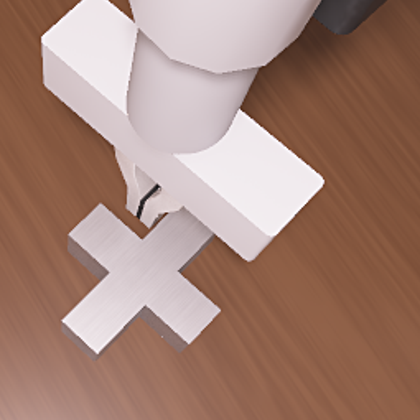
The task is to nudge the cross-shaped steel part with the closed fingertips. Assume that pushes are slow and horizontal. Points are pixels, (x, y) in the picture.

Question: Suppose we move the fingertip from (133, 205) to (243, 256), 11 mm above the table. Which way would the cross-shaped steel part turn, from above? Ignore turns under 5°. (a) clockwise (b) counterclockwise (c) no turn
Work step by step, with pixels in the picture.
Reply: In the picture, it goes mostly right.
The center of mass is at (140, 279).
The push's line passes above the center of mass.
Pushing right, above the center of mass, turns it clockwise.
Answer: a
